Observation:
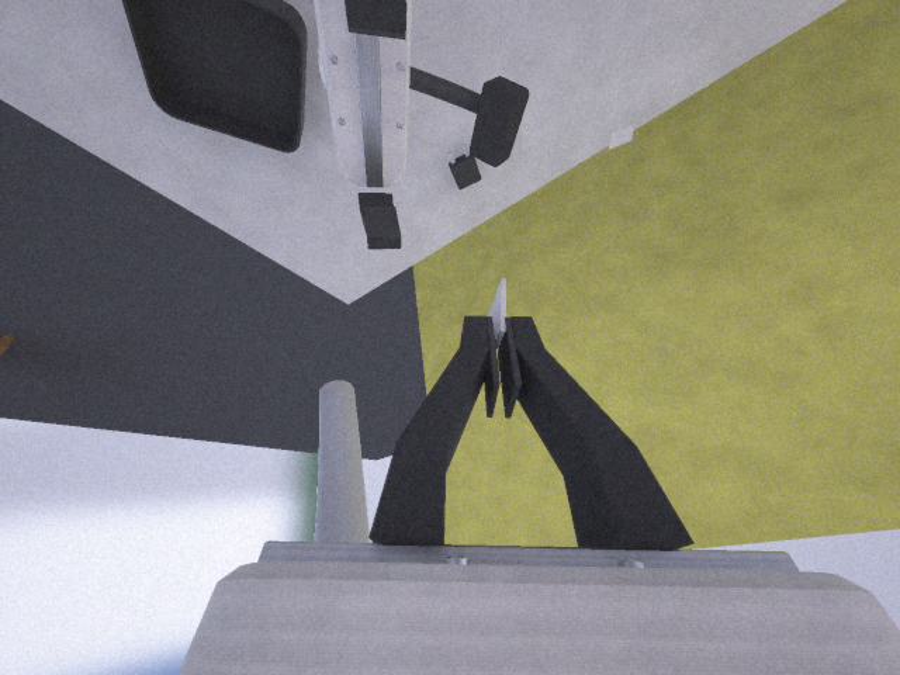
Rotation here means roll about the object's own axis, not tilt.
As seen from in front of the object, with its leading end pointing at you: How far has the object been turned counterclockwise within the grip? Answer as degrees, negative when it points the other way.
7.9

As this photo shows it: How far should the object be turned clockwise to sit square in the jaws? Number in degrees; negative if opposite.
-7.9
